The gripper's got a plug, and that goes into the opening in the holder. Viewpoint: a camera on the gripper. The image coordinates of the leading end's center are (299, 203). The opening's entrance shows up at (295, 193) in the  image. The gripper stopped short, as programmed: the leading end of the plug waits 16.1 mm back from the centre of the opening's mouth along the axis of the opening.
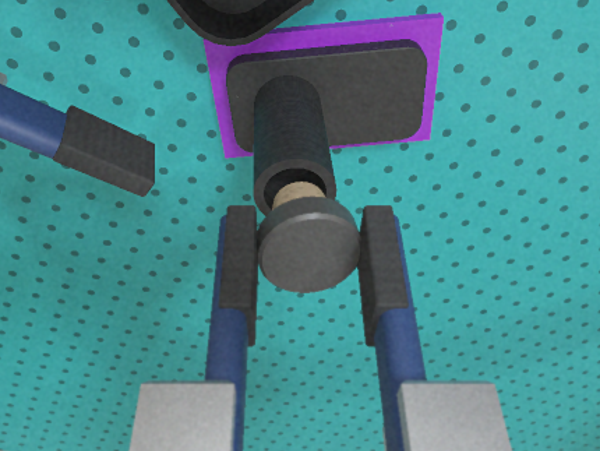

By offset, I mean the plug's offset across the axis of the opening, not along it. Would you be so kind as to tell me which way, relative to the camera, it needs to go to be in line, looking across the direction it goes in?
Away from the camera
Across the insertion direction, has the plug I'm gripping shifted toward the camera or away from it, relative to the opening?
It has shifted toward the camera.
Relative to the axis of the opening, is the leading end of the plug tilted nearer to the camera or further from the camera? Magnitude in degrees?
Further, 2.9°
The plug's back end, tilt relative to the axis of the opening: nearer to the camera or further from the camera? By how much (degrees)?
Nearer, 2.9°
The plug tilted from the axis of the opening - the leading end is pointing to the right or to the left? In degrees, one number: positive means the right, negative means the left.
-4.3
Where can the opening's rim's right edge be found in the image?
(326, 190)
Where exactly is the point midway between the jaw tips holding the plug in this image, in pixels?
(308, 229)
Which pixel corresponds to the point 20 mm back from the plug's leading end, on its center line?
(308, 247)
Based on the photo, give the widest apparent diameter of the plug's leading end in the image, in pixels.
52 px
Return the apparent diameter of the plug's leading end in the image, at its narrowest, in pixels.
41 px
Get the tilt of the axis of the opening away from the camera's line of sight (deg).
38.6°
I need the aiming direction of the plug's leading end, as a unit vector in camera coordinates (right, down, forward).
[-0.11, -0.60, 0.79]
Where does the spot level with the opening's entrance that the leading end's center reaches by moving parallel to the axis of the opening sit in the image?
(296, 171)
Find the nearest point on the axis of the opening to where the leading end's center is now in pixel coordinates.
(297, 225)
